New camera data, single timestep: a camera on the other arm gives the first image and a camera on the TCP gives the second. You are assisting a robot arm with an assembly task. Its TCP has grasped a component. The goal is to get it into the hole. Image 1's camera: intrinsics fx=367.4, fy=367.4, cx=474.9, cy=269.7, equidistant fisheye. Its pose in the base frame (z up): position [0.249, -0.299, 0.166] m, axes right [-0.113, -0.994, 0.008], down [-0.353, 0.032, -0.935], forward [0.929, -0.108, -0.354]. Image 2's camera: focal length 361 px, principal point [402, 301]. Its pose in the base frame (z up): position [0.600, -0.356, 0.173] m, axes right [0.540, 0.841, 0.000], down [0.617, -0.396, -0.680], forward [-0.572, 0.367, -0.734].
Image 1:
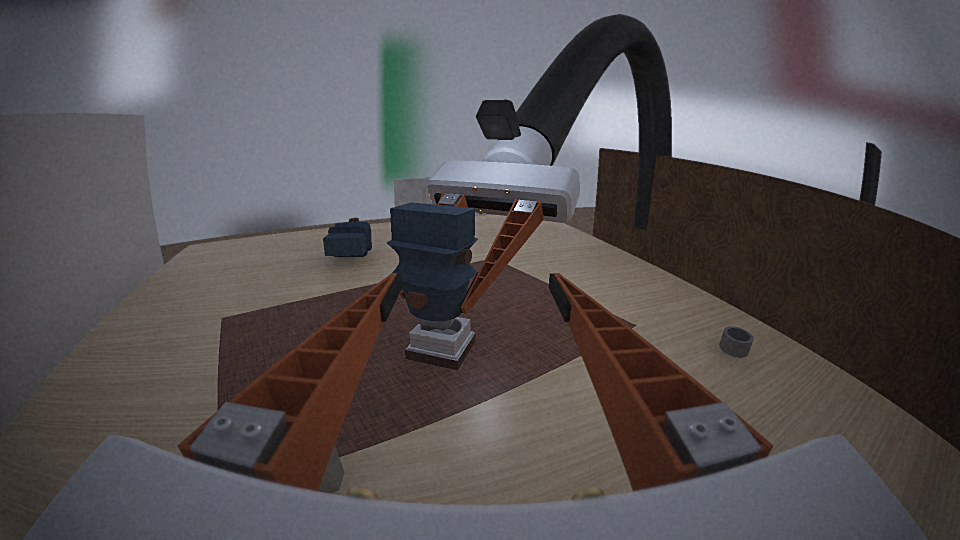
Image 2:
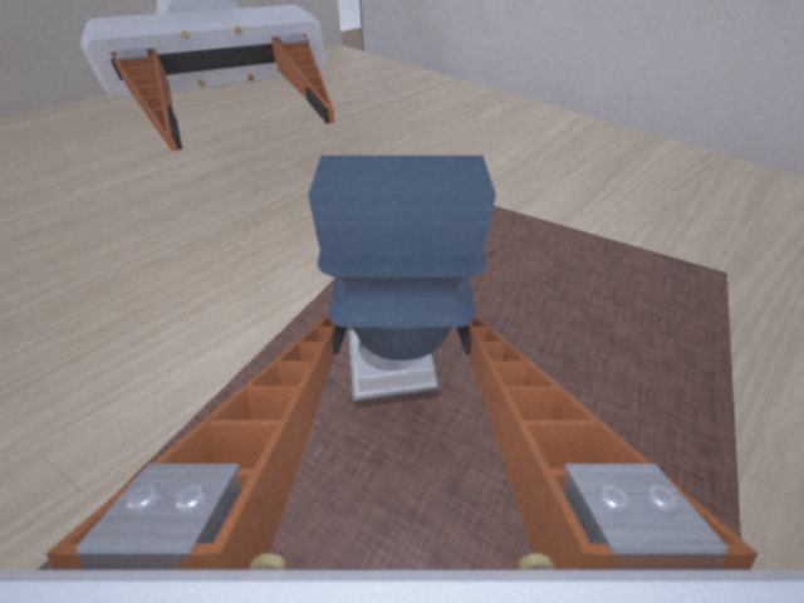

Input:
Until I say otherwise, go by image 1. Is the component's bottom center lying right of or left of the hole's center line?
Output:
Left
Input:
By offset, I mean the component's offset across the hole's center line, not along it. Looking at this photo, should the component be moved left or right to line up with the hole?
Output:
It should be moved right.
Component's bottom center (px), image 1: [435, 323]
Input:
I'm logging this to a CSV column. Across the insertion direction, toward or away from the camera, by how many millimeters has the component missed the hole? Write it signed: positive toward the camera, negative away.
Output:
-4.3
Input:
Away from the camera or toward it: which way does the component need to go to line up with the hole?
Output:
toward
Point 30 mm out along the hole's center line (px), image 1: [439, 291]
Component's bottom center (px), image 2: [401, 344]
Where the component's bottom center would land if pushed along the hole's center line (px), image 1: [435, 323]
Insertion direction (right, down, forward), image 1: [-0.01, 0.94, 0.35]
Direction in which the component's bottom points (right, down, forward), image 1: [-0.01, 0.94, 0.35]
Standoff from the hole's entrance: 0.2 mm
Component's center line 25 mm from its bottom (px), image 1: [434, 294]
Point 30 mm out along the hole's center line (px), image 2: [389, 302]
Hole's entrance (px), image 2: [390, 342]
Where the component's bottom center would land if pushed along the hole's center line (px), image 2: [401, 344]
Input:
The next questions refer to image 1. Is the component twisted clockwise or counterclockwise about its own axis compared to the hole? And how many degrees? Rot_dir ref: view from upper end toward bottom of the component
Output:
9° clockwise
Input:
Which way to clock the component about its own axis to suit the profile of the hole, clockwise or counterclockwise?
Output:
Counterclockwise
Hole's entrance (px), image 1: [440, 325]
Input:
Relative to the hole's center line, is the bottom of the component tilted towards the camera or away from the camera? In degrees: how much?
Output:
0°
